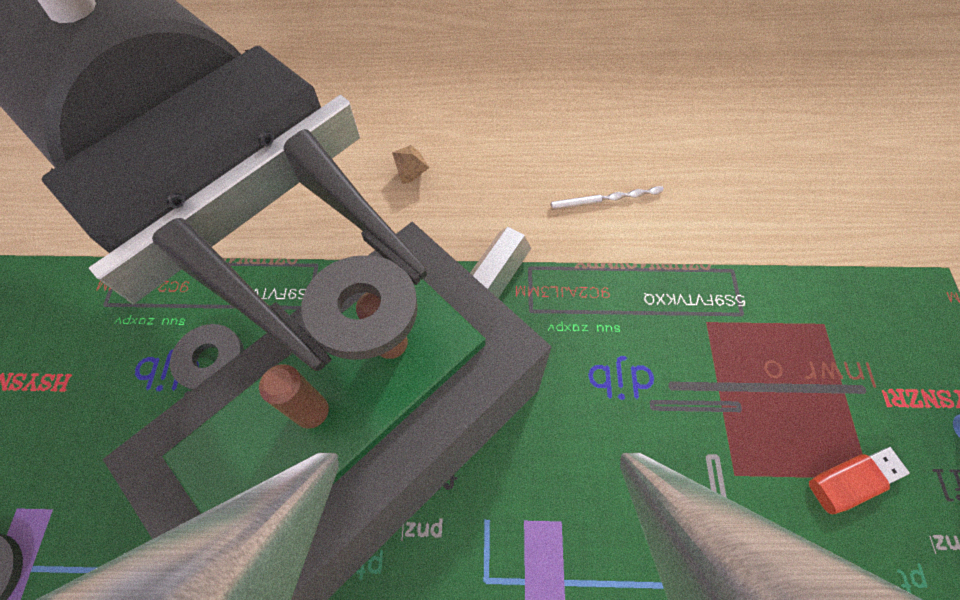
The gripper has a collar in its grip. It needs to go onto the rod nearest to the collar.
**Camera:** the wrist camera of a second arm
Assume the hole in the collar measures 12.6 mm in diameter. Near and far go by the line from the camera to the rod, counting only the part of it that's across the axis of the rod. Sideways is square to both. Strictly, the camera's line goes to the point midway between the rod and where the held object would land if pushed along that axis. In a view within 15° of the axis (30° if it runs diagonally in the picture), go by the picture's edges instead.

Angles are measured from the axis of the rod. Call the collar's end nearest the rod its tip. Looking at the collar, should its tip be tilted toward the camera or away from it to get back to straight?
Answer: away
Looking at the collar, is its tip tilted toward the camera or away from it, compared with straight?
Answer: toward
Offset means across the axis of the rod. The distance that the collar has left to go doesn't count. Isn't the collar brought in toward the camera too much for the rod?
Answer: Yes
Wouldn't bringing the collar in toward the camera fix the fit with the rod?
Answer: No
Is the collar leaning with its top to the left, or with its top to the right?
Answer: Top to the right
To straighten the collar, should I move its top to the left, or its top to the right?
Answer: Top to the left
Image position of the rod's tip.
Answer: (373, 303)
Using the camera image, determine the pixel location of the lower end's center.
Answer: (362, 310)
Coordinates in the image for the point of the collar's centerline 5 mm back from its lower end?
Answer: (359, 301)
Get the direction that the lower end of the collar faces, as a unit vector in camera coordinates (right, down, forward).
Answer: [-0.02, 0.53, 0.85]
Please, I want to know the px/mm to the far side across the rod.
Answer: 2.9
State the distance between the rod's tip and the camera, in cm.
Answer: 16.4 cm
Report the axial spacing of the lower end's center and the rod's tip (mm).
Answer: 2 mm
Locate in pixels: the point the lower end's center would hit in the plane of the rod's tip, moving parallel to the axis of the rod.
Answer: (363, 312)
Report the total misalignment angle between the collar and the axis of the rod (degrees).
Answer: 6°
